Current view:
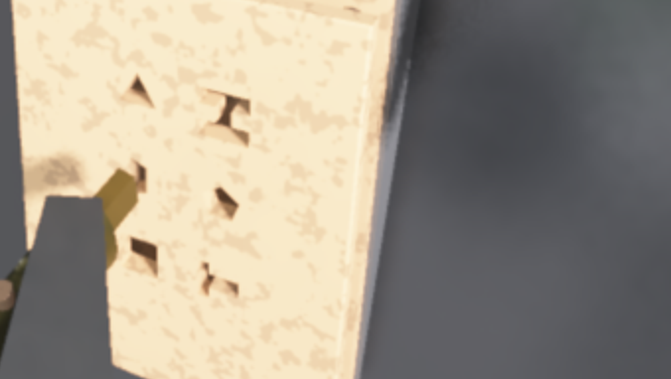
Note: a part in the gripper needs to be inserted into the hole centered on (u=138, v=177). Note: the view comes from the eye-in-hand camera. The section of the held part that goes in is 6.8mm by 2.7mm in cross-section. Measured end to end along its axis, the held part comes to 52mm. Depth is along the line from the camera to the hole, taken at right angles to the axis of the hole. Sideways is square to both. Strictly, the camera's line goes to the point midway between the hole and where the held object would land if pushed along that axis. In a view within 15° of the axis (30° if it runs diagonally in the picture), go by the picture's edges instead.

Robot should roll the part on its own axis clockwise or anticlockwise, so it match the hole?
clockwise
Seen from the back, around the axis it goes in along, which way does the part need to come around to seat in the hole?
Clockwise
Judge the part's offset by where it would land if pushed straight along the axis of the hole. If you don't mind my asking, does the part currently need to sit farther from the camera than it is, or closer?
farther
